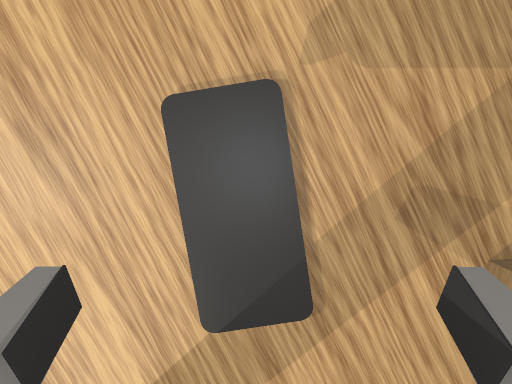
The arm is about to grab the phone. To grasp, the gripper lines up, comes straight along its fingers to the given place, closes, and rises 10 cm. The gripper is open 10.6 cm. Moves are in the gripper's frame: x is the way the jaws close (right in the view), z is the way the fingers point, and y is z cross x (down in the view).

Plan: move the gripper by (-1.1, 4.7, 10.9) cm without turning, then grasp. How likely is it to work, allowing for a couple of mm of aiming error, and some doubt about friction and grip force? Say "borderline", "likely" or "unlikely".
borderline
